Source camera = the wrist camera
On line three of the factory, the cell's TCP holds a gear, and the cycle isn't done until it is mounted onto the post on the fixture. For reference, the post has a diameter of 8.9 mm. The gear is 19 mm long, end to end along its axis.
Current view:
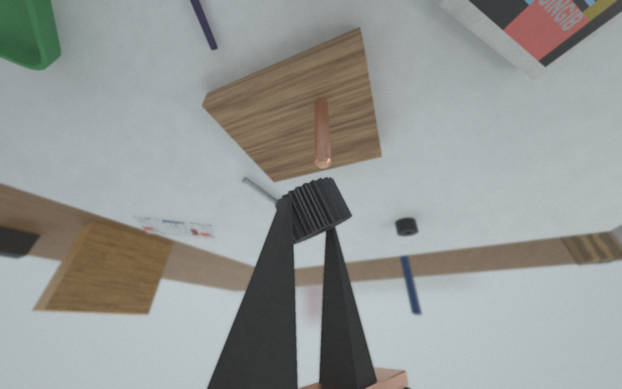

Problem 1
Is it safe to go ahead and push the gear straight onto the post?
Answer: Not yet. Swing the gear's back end 24° left and 16° to the near side, pivoting on its leading end. Shift the gear 9.2 mm right and 1.1 mm to the far side. Then push it straight on.
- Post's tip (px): [323, 164]
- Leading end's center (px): [304, 193]
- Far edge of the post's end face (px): [322, 168]
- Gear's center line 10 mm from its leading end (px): [313, 212]
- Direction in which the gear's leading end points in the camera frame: [-0.42, -0.87, 0.25]
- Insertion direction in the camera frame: [0.00, -0.85, 0.52]
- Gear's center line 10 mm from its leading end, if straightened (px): [304, 212]
